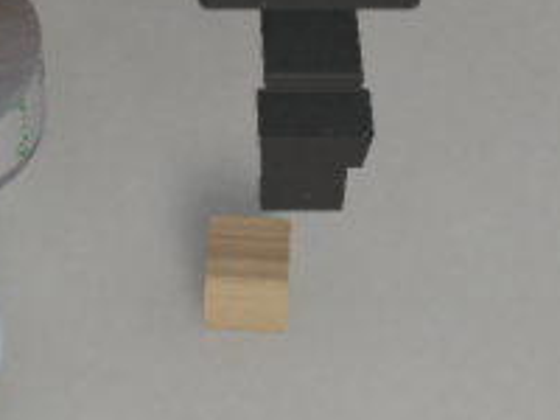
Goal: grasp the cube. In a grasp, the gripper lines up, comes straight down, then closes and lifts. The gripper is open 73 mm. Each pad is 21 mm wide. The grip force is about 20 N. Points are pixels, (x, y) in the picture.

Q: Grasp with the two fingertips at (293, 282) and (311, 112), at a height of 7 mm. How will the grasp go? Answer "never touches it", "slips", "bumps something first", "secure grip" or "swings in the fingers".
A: bumps something first
